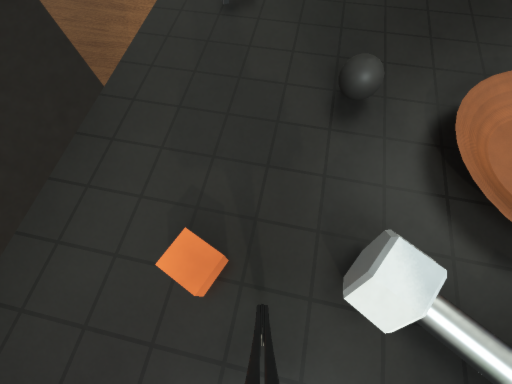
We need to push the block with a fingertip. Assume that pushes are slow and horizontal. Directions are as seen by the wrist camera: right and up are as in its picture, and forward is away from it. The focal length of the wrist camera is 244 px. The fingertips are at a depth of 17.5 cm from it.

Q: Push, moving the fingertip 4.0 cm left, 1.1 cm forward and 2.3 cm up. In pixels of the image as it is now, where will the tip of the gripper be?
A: [209, 271]

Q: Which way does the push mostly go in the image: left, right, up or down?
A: left

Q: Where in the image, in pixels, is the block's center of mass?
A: [194, 262]

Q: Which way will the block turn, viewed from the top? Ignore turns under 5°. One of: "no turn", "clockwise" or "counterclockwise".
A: no turn
